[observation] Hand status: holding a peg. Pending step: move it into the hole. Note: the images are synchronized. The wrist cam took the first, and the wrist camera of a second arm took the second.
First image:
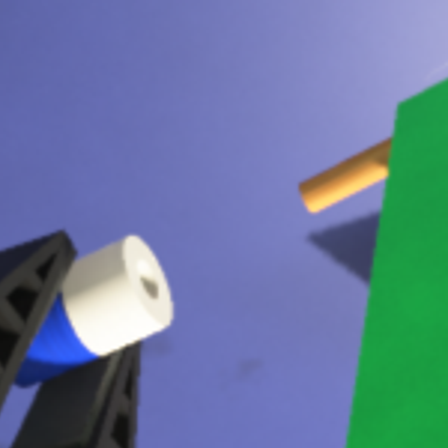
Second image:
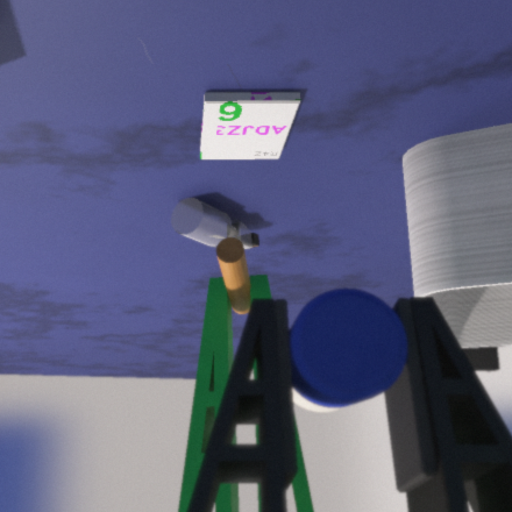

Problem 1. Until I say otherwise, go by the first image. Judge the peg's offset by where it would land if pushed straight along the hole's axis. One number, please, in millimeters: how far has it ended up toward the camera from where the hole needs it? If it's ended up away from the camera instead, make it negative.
-30.0 mm
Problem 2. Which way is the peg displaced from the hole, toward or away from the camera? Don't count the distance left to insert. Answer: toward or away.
away
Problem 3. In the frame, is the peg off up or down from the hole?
up
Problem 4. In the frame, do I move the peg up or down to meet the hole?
down
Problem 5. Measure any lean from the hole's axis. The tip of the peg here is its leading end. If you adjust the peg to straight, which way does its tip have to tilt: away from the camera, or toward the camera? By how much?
Toward the camera, 8 degrees
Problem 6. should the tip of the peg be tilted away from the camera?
no
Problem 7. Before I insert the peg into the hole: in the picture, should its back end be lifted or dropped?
Dropped
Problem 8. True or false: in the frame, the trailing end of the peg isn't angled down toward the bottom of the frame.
True
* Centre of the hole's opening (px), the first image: [148, 280]
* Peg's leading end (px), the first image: [307, 197]
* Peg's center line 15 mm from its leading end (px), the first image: [381, 160]
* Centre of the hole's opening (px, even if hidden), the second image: [320, 366]
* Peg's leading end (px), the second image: [230, 250]
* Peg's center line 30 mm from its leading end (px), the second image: [241, 297]
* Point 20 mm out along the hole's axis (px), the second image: [304, 380]
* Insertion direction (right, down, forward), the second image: [-0.07, -0.24, -0.97]
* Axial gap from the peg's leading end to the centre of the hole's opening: 21.9 mm
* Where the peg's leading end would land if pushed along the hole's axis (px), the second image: [231, 210]
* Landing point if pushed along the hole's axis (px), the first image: [196, 248]
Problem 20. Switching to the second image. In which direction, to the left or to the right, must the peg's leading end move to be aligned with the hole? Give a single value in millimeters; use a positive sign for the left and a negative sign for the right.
-21.6
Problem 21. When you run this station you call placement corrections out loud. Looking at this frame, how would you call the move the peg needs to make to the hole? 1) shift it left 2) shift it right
2
